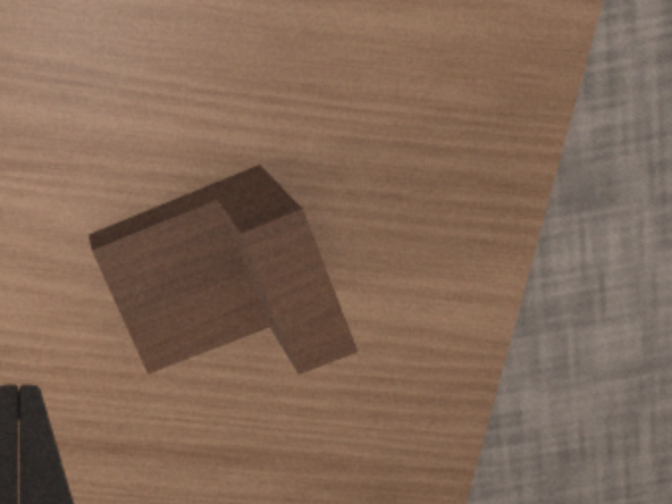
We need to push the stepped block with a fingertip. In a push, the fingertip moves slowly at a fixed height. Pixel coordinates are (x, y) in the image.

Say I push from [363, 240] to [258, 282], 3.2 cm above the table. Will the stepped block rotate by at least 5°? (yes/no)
no

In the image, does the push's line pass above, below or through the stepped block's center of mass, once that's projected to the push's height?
Through it

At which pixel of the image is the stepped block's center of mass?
[232, 271]

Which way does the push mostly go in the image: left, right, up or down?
left
